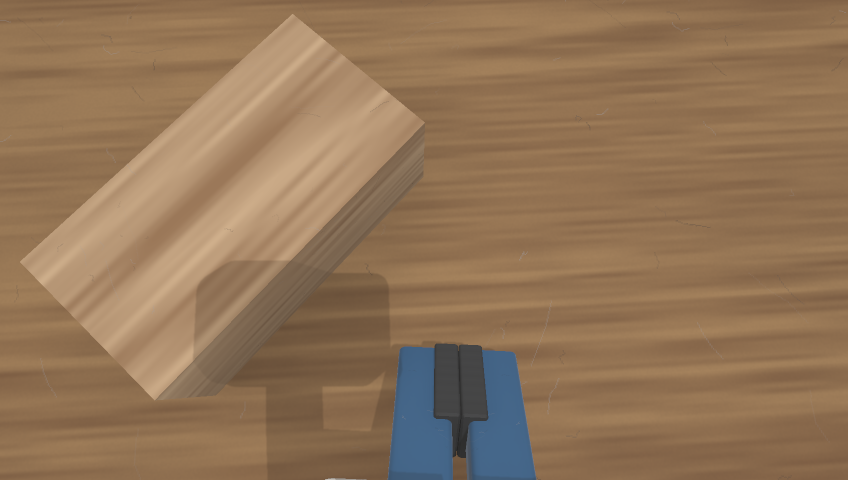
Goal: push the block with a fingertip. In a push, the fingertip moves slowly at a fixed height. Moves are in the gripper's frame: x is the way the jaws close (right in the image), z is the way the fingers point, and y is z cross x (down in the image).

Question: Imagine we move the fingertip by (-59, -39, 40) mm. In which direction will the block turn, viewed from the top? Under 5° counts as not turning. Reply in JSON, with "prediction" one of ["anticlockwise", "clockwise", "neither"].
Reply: {"prediction": "anticlockwise"}
